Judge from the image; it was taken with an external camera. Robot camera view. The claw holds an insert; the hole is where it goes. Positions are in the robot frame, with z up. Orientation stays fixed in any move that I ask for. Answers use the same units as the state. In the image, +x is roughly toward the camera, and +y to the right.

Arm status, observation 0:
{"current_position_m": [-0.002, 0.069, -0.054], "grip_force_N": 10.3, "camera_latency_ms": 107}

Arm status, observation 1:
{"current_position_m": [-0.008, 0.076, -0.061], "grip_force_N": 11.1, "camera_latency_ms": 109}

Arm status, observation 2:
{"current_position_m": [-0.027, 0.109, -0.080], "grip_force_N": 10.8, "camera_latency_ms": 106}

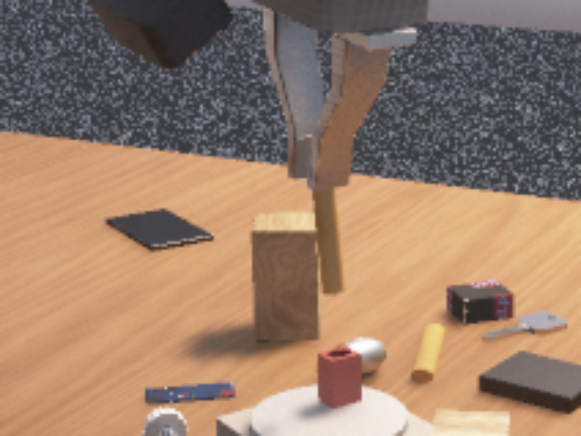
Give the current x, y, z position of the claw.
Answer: [-0.027, 0.109, -0.080]
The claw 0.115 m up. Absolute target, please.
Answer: [-0.027, 0.109, 0.035]
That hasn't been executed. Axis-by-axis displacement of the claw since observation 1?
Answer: [-0.019, 0.033, -0.019]
